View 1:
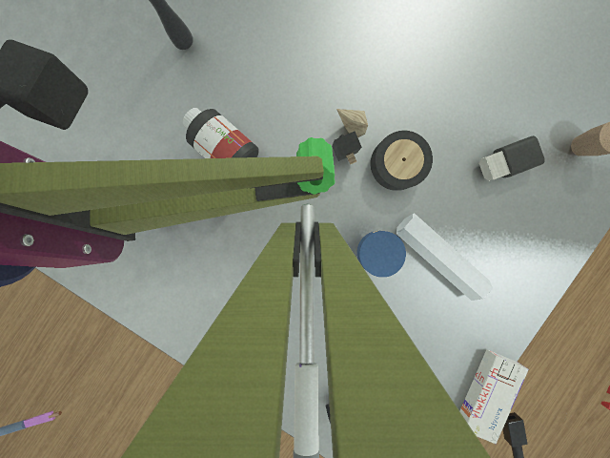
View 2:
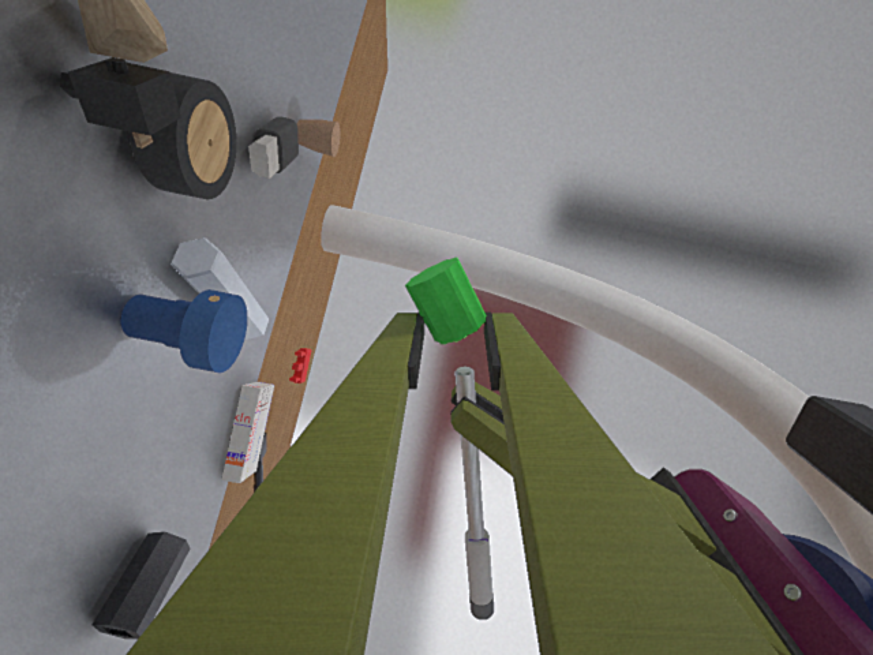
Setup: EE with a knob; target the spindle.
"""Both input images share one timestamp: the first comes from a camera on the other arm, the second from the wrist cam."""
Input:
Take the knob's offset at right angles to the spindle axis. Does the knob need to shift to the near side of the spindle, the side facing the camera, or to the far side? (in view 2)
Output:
near

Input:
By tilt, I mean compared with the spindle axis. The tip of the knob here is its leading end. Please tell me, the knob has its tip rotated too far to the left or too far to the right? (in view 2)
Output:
Too far to the right.

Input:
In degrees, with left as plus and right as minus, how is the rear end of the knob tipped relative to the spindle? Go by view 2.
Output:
+21.5°
